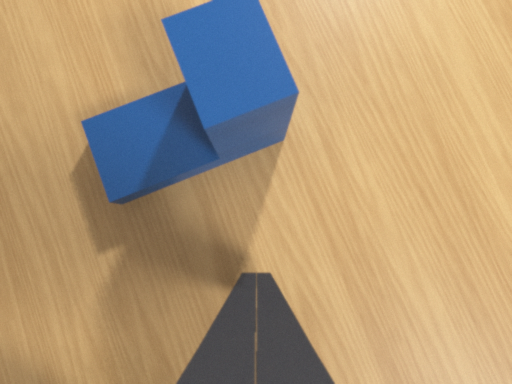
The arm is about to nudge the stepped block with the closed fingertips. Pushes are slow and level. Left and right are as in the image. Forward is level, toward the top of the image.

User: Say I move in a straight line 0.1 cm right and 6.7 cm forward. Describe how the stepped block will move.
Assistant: It slides, and turns counterclockwise by about 20° (seen from above).
